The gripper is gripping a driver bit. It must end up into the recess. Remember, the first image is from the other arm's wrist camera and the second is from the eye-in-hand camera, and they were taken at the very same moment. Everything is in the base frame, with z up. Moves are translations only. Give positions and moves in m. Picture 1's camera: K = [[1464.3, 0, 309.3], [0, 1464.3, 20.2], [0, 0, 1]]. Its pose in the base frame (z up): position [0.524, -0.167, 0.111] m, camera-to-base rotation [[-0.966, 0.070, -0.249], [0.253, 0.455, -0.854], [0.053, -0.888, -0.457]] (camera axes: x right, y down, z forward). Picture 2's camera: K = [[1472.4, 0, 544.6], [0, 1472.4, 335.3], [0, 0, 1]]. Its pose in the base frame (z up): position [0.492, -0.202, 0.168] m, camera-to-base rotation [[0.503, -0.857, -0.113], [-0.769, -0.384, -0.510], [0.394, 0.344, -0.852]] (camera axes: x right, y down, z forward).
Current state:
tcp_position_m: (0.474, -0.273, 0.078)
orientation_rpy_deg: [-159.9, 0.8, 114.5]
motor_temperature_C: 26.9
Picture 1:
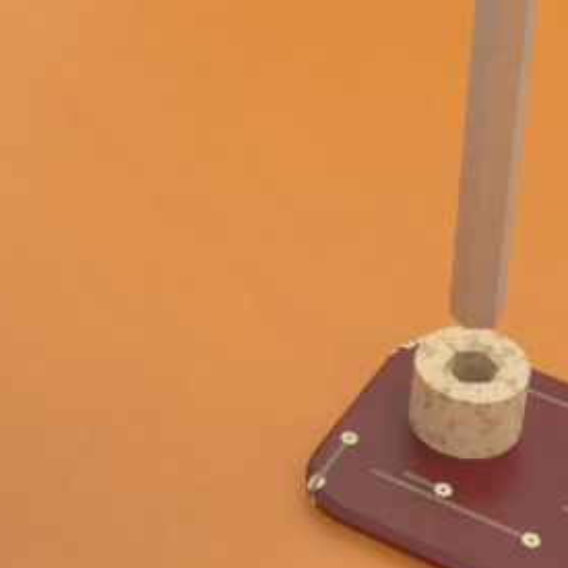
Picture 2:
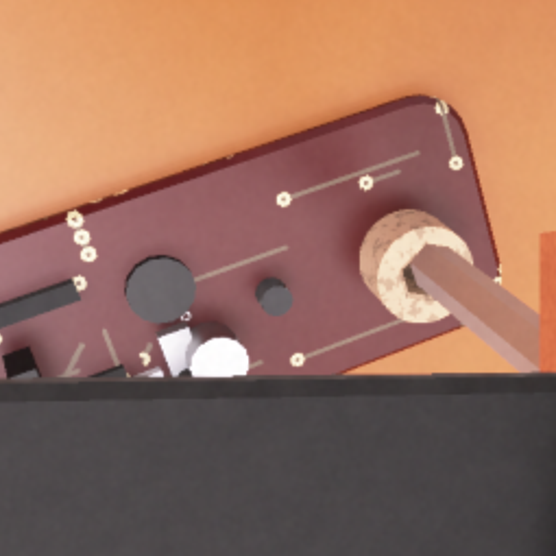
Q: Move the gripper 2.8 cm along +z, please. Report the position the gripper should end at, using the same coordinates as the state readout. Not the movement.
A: (0.474, -0.273, 0.106)

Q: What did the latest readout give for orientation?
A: [-159.9, 0.8, 114.5]
